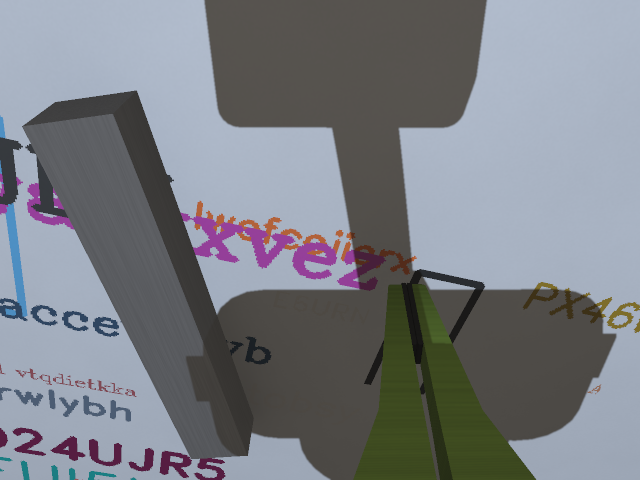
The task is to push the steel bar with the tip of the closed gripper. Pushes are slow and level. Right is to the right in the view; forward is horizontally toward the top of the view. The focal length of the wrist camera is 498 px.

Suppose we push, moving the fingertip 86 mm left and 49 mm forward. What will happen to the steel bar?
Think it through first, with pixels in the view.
The push goes from (405, 292) to (61, 126).
In the view, it goes mostly left.
The center of mass is at (169, 312). Projected to the push's height, it's at (167, 317).
The push's line passes above the center of mass.
Pushing left, above the center of mass, turns it counterclockwise.
Answer: It slides, and turns counterclockwise by about 15° (seen from above).

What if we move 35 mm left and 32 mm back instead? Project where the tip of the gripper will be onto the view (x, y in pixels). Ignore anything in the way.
(287, 365)

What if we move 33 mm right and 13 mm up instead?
(536, 326)
